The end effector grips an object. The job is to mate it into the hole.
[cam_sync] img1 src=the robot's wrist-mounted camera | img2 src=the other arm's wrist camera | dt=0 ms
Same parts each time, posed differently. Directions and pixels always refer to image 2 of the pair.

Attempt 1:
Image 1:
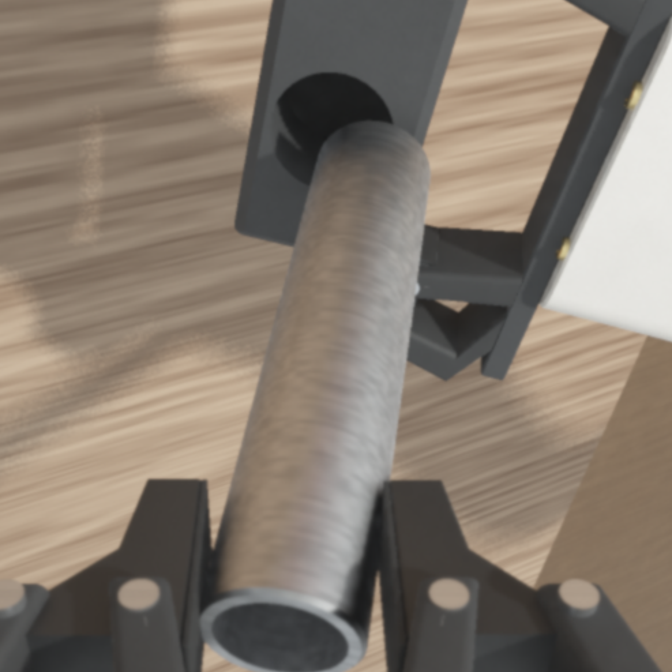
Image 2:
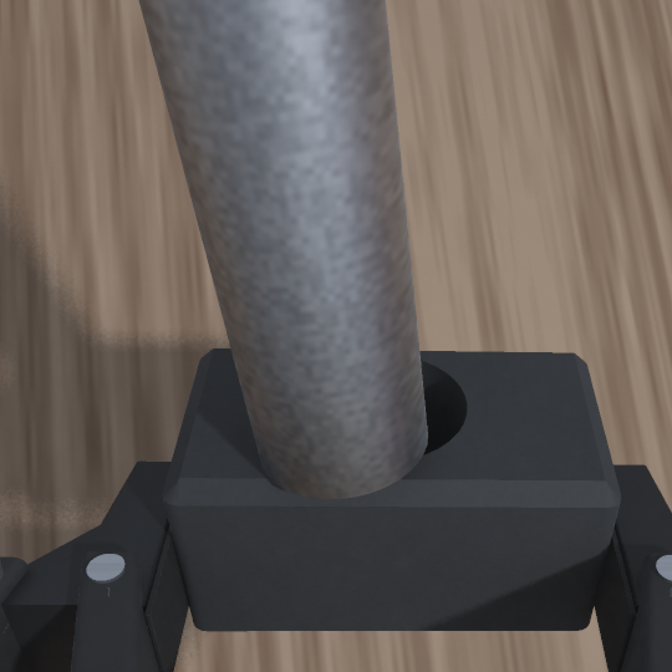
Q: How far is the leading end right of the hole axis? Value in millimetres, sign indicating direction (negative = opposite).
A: -5
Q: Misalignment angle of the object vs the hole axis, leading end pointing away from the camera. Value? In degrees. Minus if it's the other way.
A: -2
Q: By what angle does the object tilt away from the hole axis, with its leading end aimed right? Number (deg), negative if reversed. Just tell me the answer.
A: +6
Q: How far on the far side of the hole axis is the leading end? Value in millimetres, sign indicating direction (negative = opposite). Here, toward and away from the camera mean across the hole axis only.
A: -9
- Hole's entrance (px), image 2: (382, 404)
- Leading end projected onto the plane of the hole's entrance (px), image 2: (344, 449)

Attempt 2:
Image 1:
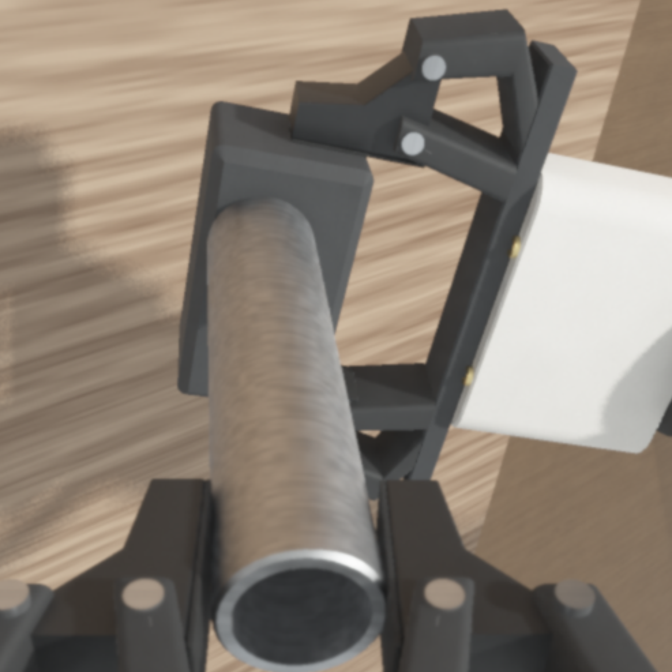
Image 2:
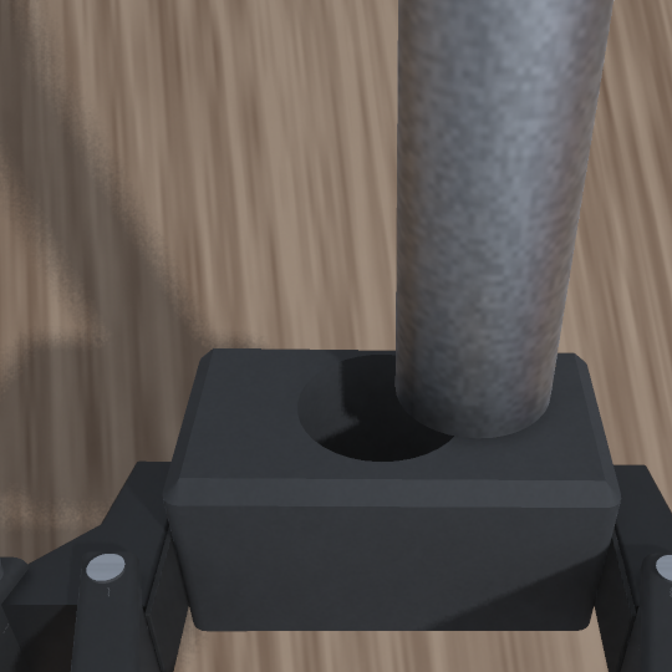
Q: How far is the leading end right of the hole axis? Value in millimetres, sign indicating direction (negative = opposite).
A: +13
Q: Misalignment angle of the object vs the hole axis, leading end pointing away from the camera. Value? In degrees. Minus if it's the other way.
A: 0
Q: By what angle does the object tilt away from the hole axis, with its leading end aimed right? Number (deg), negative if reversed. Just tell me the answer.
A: 0
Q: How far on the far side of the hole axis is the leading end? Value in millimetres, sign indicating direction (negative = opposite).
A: +3
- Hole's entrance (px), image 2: (382, 404)
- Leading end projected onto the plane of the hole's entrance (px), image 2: (472, 392)

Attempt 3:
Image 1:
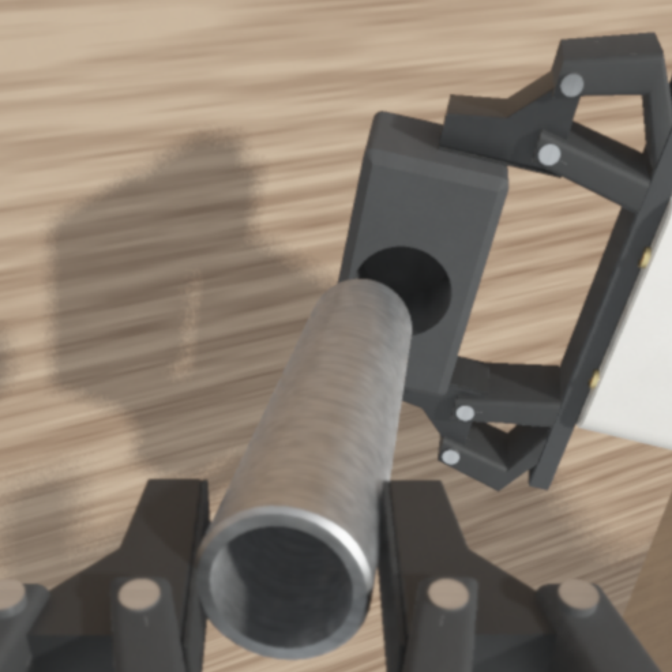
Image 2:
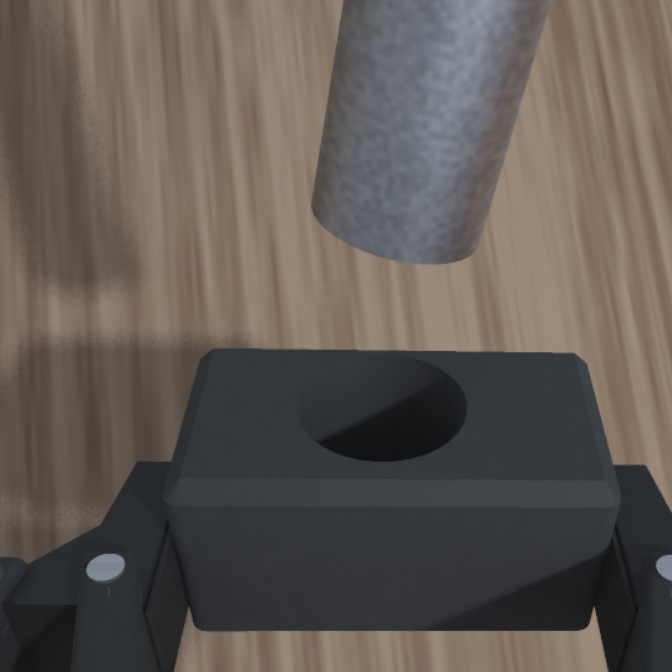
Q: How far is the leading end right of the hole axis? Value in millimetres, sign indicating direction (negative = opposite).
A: +2
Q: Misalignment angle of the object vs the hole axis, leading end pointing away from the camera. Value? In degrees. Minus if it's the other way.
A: -2
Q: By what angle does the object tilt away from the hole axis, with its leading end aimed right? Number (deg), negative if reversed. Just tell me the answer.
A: -12
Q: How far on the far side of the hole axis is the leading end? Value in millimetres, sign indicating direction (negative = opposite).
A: +8
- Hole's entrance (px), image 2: (382, 404)
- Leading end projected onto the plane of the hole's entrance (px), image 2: (395, 370)

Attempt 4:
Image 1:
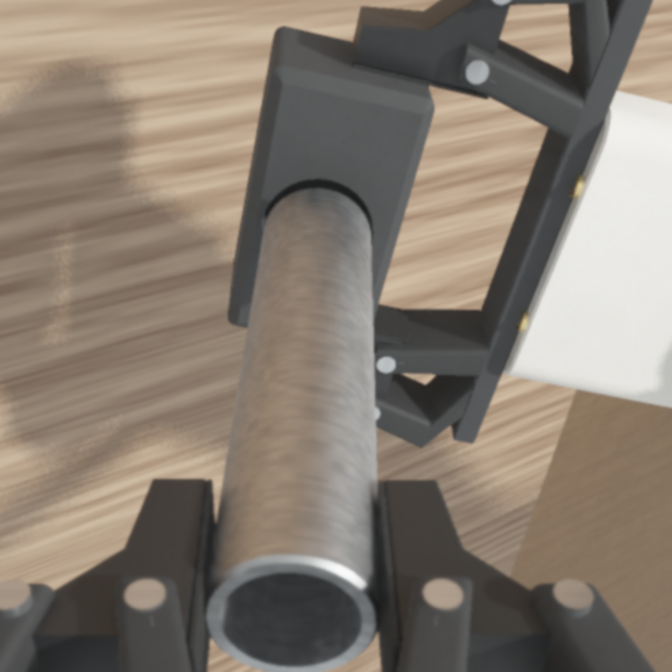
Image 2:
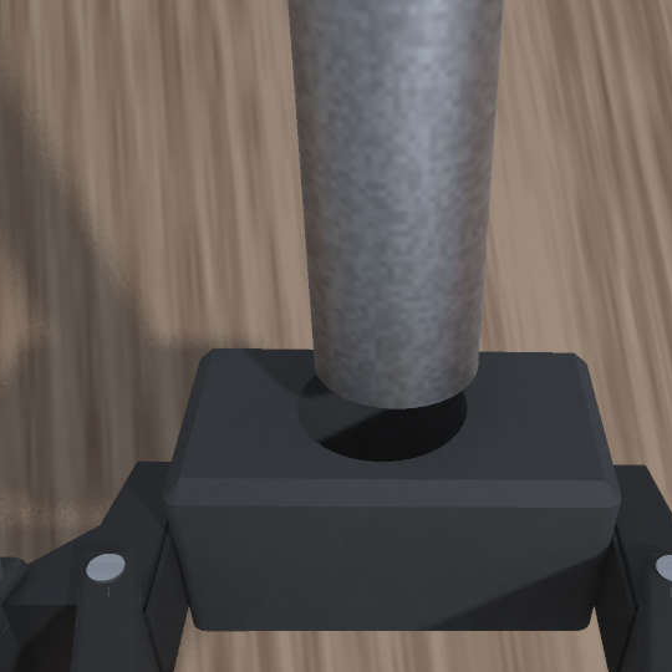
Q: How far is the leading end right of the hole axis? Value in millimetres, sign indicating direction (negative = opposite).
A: +2
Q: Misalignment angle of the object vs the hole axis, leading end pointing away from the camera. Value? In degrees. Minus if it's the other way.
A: -3
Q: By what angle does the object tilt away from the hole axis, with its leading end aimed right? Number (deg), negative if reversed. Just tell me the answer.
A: 0
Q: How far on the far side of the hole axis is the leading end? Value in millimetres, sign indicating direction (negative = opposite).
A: +1
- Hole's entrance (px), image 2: (382, 404)
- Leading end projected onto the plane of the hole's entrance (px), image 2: (396, 402)
